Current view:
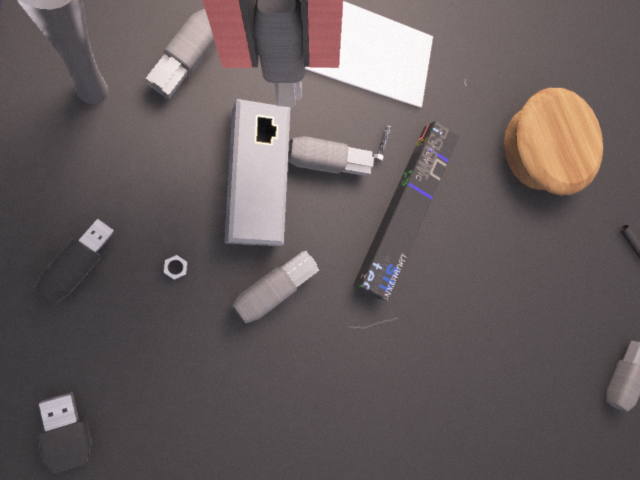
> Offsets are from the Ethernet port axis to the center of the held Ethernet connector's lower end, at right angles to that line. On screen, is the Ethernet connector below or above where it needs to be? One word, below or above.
above
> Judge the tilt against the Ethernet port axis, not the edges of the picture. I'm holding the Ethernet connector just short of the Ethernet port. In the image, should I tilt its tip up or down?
Up
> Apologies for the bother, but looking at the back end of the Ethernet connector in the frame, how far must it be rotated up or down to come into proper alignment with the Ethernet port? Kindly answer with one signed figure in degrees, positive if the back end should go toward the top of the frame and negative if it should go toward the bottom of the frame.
-16°
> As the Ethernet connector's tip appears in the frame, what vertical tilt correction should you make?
Tip tilted up
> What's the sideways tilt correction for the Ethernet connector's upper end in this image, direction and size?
Right, 18°
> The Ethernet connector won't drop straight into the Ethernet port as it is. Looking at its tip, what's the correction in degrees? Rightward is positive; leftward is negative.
-18°
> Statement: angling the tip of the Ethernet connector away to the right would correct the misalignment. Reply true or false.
false
